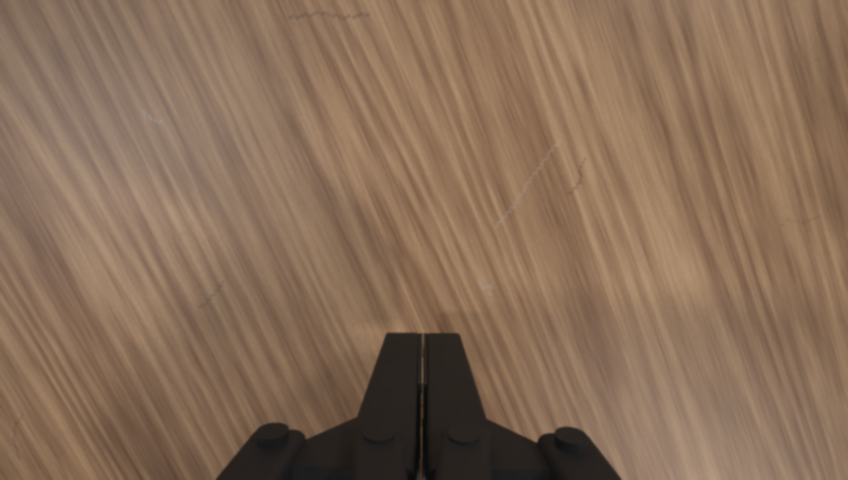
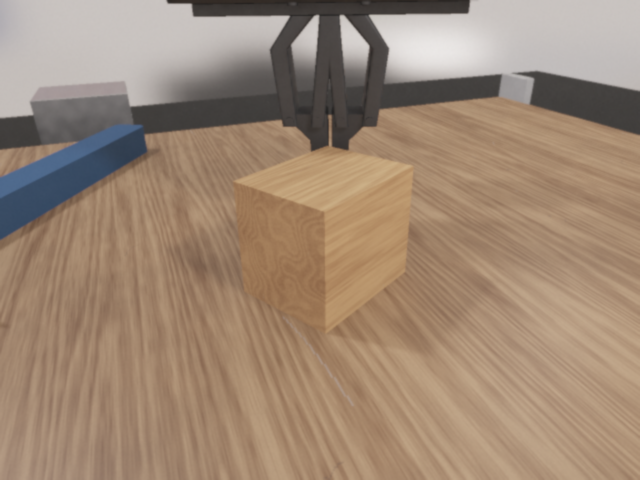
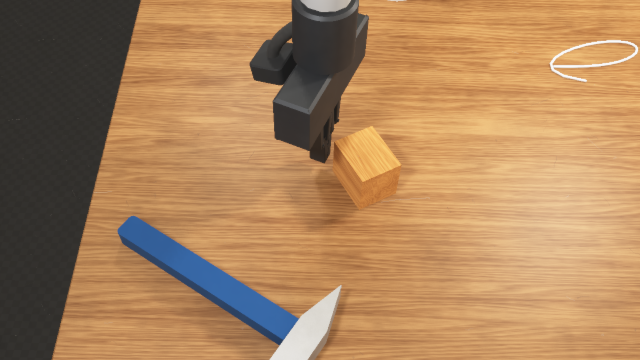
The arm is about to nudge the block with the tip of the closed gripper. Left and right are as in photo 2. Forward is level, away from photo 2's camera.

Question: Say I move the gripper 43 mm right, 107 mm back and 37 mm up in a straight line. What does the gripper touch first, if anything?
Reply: The block
